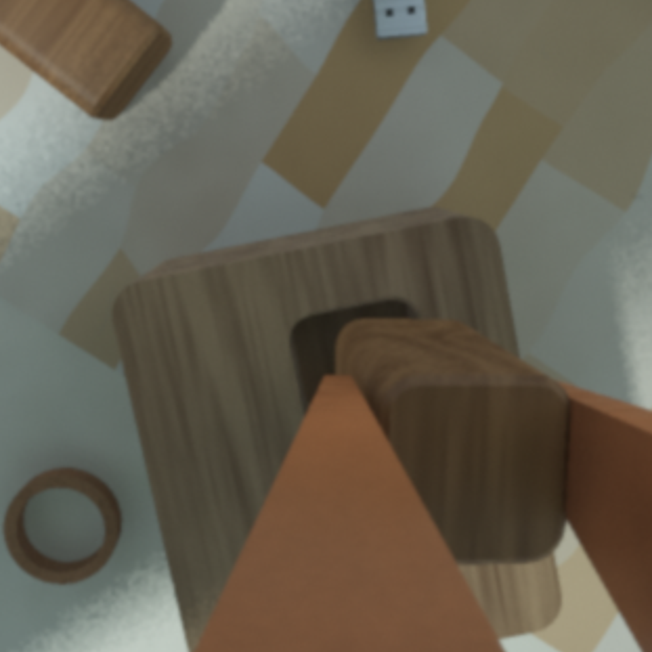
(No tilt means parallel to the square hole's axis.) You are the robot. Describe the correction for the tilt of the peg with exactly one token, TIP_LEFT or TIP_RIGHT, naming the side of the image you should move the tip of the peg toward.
TIP_RIGHT

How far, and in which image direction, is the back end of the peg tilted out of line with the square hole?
4.6° to the right

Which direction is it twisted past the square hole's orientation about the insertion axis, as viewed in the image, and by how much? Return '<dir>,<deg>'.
clockwise,12.6

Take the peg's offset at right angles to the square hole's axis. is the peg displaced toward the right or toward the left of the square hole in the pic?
toward the right

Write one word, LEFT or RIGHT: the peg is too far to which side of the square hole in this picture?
RIGHT

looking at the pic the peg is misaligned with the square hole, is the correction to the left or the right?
to the left

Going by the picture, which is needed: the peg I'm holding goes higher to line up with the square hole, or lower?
lower
